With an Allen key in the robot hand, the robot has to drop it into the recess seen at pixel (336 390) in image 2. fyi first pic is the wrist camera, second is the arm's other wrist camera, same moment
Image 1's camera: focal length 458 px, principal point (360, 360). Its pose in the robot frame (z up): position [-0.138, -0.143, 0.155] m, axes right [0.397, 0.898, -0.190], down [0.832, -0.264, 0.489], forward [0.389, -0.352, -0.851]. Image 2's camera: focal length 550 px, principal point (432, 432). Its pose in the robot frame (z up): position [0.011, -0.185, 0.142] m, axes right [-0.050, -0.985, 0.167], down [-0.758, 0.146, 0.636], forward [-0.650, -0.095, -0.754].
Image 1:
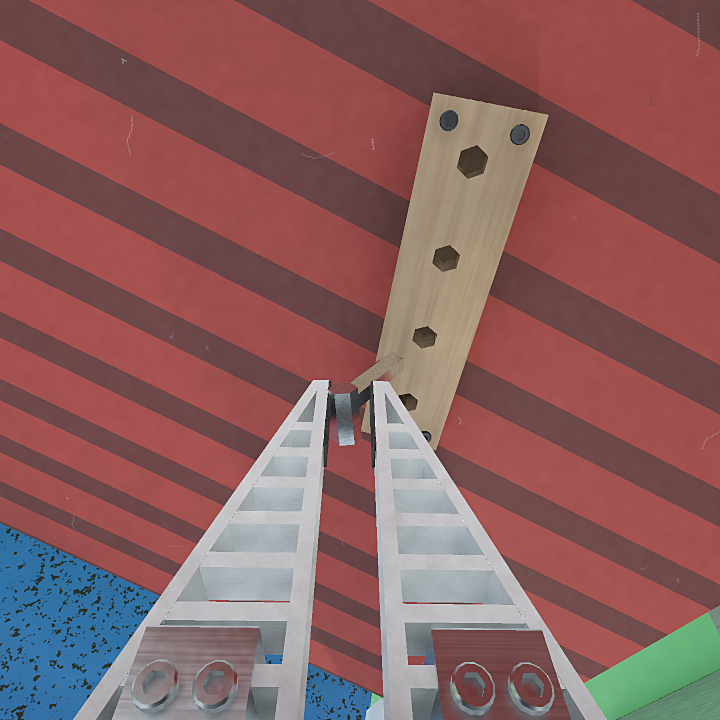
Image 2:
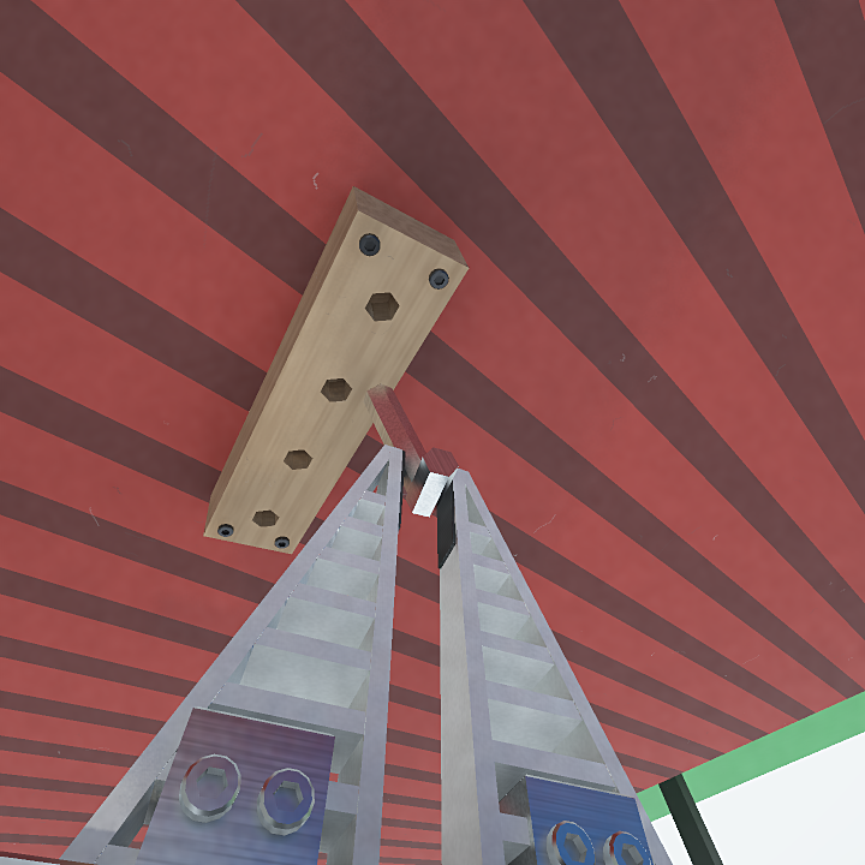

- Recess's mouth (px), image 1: (424, 337)
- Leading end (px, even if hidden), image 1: (394, 362)
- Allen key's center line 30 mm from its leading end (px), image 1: (347, 399)
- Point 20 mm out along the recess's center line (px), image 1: (419, 367)
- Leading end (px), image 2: (377, 393)
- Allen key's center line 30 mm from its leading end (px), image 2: (423, 484)
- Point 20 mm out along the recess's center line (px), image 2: (339, 437)
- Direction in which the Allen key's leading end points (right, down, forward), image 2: [-0.41, -0.74, 0.54]
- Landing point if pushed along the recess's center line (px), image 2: (374, 378)
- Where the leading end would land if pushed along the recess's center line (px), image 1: (397, 351)
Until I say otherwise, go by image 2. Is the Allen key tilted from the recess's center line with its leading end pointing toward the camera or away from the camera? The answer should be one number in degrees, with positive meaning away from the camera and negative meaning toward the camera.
-13
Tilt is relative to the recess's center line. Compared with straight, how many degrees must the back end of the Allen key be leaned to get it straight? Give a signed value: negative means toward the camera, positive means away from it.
-13°
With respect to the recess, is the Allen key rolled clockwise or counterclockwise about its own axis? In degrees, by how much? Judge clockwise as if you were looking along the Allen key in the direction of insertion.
Counterclockwise, 17 degrees
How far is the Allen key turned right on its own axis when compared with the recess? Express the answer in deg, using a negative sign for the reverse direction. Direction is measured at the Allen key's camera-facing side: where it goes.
-17
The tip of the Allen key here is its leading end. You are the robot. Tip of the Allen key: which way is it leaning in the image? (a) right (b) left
b
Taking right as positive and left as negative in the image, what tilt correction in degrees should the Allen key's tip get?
15°
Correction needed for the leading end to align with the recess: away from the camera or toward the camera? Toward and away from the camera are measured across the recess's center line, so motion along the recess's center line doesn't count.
Away
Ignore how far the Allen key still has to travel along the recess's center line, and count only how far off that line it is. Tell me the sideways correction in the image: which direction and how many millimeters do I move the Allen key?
Left, 11 mm
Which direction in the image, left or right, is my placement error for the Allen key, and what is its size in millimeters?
Right, 11 mm
